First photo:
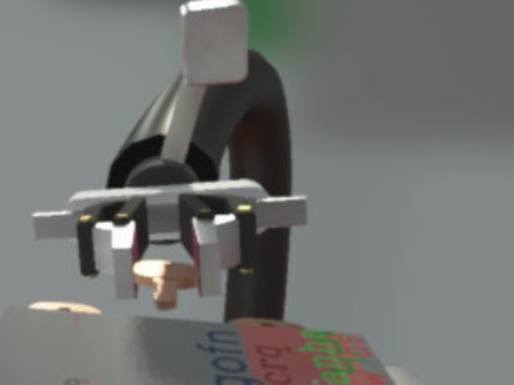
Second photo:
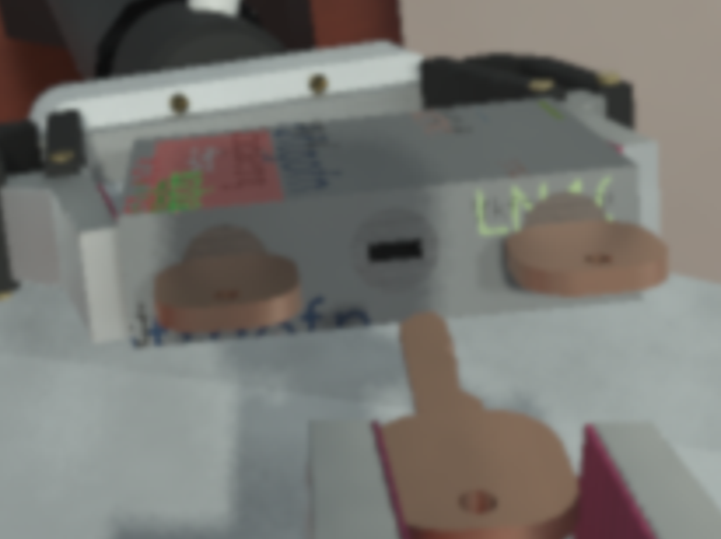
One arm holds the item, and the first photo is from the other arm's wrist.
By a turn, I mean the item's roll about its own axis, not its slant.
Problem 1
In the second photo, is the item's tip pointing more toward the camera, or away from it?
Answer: away
